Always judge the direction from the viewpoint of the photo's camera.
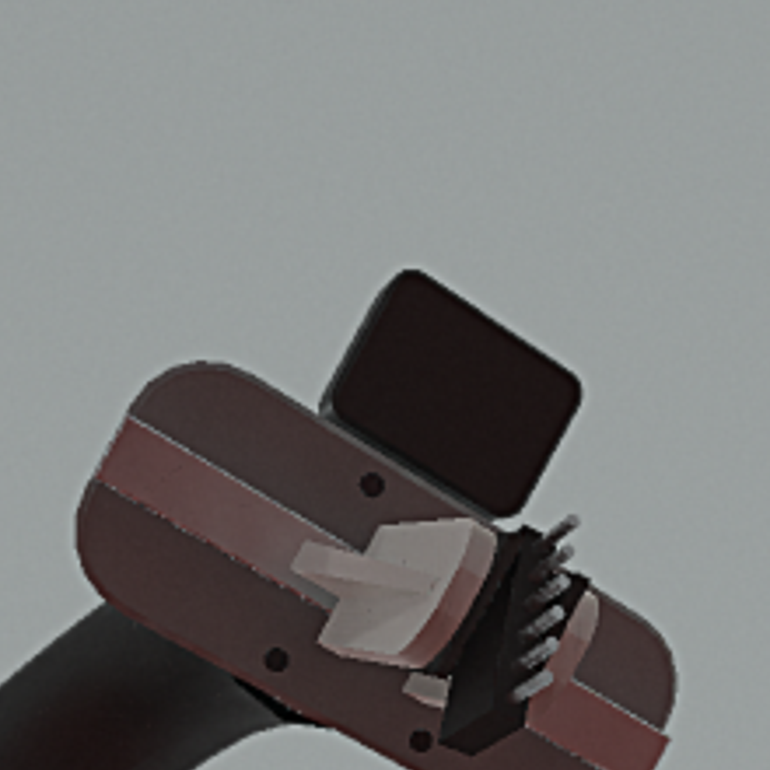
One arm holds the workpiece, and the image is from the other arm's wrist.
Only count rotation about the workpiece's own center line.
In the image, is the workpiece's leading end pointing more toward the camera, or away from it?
Toward
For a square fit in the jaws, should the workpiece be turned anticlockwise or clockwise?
Clockwise
